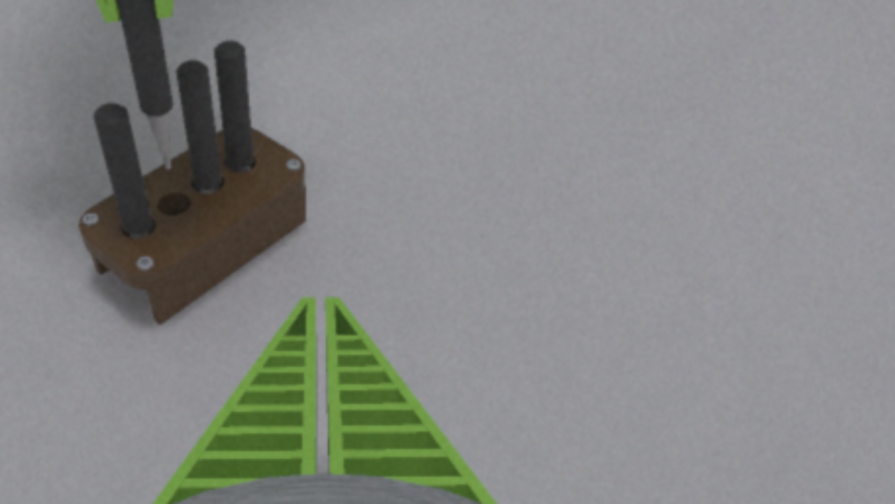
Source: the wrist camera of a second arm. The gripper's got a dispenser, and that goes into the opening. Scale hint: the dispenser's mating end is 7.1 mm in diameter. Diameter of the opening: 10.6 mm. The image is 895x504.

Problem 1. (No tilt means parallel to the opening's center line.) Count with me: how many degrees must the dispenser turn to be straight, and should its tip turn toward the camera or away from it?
7 degrees, toward the camera.
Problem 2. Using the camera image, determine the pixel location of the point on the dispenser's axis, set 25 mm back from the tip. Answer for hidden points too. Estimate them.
[156, 102]
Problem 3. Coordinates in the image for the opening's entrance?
[174, 203]
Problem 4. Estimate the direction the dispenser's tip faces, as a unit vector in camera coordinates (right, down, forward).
[-0.03, 0.52, 0.85]
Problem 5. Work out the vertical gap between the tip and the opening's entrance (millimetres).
13.7
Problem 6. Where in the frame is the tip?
[168, 167]
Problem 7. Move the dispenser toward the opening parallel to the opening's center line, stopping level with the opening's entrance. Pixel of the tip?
[175, 201]
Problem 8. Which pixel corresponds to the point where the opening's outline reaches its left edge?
[157, 206]
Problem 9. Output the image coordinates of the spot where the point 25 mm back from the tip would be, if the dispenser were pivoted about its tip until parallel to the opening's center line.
[154, 95]
